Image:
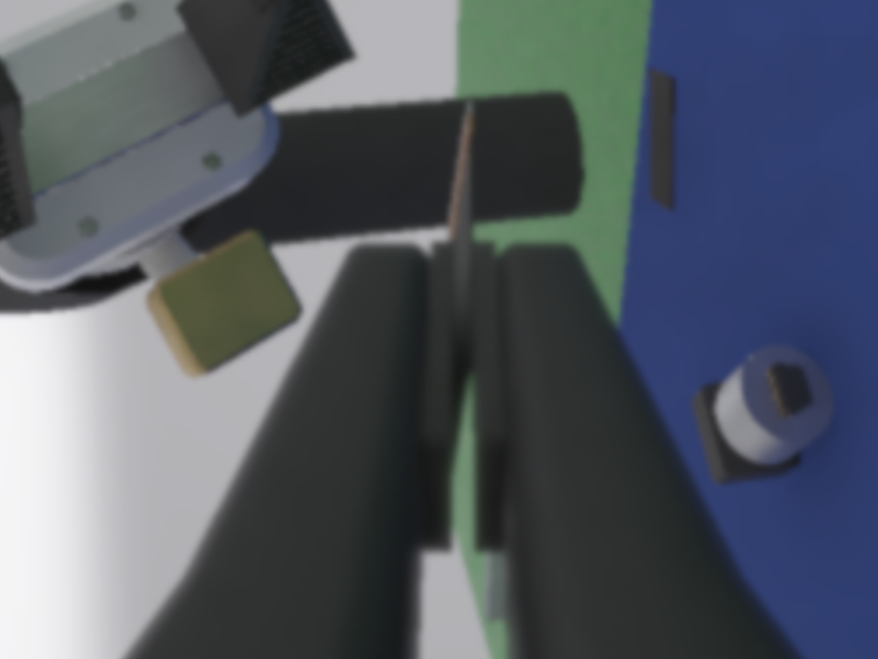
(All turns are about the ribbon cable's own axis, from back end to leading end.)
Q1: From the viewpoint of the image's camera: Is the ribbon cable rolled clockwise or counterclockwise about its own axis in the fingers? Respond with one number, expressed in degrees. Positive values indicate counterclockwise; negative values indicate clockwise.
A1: -8

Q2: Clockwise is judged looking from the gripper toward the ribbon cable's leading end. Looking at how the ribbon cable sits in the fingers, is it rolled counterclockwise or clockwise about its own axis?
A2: clockwise

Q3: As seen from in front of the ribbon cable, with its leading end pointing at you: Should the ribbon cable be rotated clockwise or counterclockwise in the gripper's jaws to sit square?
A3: clockwise
